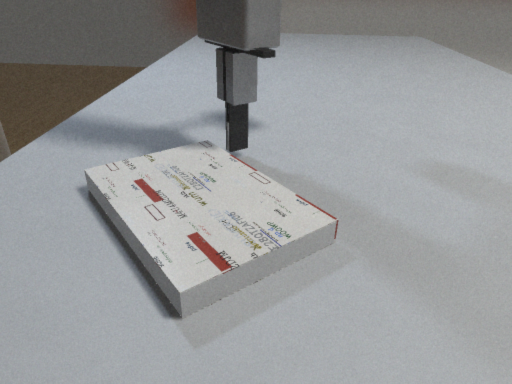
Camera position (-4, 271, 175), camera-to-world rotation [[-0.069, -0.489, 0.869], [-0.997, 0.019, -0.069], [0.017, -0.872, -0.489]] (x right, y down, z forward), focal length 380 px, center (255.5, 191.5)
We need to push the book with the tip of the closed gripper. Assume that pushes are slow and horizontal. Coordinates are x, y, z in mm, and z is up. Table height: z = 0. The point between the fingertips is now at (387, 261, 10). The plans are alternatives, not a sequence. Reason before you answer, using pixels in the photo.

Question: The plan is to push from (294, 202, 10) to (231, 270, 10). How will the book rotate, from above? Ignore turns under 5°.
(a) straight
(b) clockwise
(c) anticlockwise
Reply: Center of mass: (198, 202)
Path: (305, 187) to (230, 229)
Looking along the push, its line passes 47 mm left of the center of mass.
Pushing on the left turns it clockwise.
Answer: b

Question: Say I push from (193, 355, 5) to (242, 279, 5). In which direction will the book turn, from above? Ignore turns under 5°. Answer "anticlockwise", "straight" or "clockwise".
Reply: Center of mass: (198, 202)
Path: (102, 272) to (220, 226)
Looking along the push, its line passes 34 mm right of the center of mass.
Pushing on the right turns it counterclockwise.
Answer: anticlockwise

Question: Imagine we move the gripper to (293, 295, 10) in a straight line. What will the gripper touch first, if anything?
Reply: Path of the gripper's tip: (237, 148) to (201, 190)
Height above the table: 10 mm to 10 mm
After 21 mm, a finger hits the book at (223, 149).
Answer: The book

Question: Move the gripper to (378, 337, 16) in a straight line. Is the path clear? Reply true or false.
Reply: Path of the gripper's tip: (237, 148) to (166, 147)
Height above the table: 10 mm to 16 mm
After 18 mm, a finger hits the book at (213, 151).
Answer: false

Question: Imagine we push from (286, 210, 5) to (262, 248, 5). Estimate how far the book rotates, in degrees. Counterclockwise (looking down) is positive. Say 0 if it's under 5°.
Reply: Center of mass: (198, 202)
Path: (298, 197) to (257, 212)
Looking along the push, its line passes 34 mm left of the center of mass.
Pushing on the left turns it clockwise.
Answer: -12

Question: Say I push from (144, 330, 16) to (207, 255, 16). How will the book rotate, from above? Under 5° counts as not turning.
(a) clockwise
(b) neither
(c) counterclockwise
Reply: Center of mass: (198, 202)
Path: (120, 318) to (252, 243)
Looking along the push, its line passes 76 mm right of the center of mass.
Pushing on the right turns it counterclockwise.
Answer: c

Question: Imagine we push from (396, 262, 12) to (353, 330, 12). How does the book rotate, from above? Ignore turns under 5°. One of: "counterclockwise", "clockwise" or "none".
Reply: Center of mass: (198, 202)
Path: (236, 143) to (170, 160)
Looking along the push, its line passes 87 mm right of the center of mass.
Pushing on the right turns it counterclockwise.
Answer: counterclockwise

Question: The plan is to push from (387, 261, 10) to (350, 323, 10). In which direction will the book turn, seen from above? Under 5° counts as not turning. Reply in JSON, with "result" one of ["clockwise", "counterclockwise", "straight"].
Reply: Center of mass: (198, 202)
Path: (237, 148) to (177, 163)
Looking along the push, its line passes 82 mm right of the center of mass.
Pushing on the right turns it counterclockwise.
Answer: {"result": "counterclockwise"}
